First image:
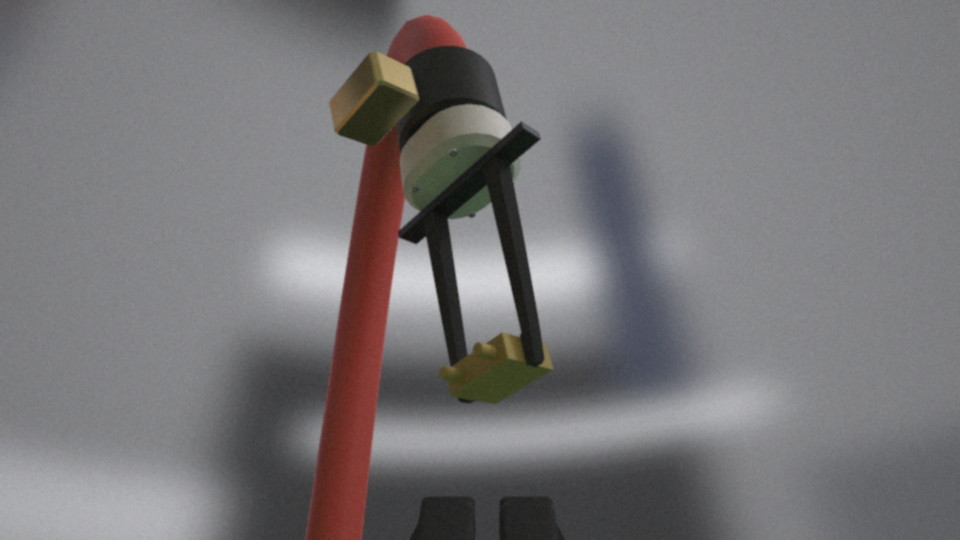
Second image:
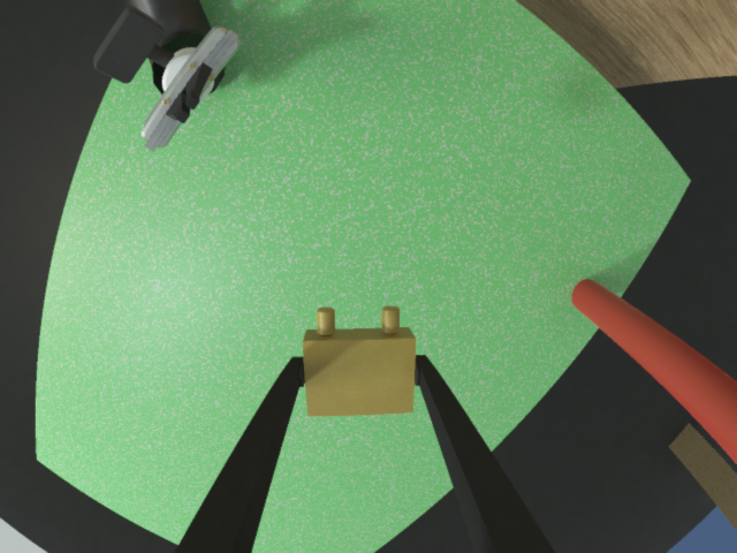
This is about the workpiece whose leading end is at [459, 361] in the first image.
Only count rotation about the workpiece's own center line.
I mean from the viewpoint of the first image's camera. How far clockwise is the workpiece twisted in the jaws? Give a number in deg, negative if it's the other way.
-2.5
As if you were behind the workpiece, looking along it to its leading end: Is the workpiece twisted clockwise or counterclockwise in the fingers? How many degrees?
clockwise, 2.5°
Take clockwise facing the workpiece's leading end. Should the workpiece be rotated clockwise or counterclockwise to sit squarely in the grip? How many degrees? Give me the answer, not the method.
clockwise, 2.5°
